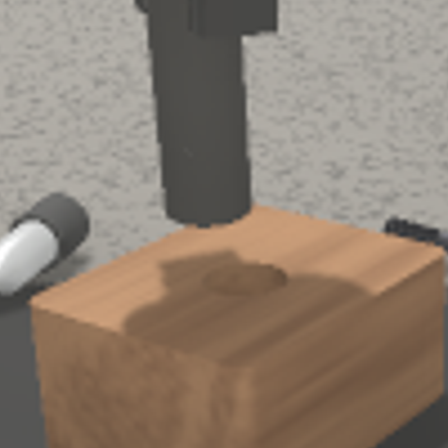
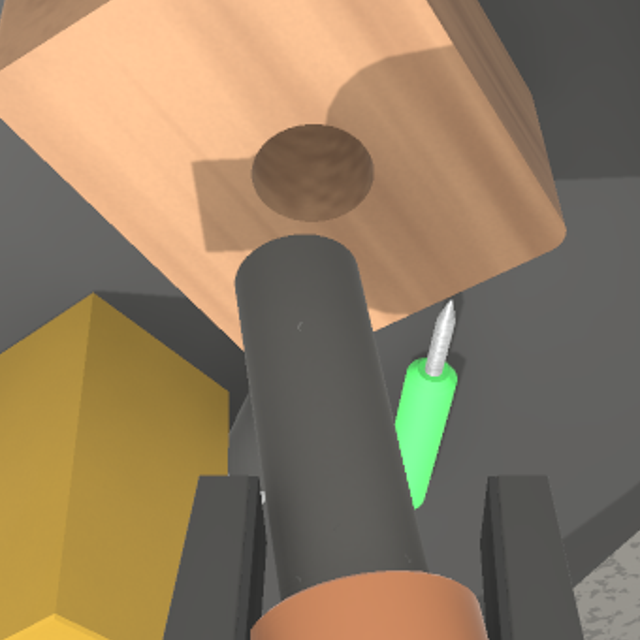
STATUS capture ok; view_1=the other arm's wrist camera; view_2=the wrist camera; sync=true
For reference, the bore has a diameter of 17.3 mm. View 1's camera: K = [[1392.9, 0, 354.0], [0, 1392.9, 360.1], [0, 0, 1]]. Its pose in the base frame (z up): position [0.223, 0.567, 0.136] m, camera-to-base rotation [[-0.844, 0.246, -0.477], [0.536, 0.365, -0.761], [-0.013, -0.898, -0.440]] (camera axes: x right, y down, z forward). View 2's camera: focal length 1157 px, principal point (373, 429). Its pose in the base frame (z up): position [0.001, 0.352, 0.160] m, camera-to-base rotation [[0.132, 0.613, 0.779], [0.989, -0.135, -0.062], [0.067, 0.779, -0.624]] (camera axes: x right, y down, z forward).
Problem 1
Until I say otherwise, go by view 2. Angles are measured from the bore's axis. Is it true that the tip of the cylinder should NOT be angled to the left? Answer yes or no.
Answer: yes
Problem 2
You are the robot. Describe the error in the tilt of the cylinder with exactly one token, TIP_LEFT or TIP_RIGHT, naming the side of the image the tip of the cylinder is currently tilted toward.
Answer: TIP_LEFT
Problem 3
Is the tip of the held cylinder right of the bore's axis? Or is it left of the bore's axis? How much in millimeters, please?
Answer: left, 2.9 mm
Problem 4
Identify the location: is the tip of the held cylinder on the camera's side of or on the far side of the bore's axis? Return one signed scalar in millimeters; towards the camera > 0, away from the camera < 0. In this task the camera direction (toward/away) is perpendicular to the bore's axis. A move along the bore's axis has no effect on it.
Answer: -5.7
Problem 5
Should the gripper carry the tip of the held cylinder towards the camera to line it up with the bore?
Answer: yes
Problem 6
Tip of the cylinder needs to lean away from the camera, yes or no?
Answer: Yes
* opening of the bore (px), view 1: (245, 278)
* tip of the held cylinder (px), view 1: (208, 207)
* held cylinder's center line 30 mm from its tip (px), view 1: (197, 60)
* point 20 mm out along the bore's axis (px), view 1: (240, 183)
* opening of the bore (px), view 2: (313, 175)
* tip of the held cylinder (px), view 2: (297, 279)
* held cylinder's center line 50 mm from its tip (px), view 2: (358, 602)
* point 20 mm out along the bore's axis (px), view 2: (318, 273)
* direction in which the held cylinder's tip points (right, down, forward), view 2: [-0.18, -0.80, 0.57]
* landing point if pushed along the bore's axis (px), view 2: (294, 207)
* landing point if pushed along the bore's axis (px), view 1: (213, 278)
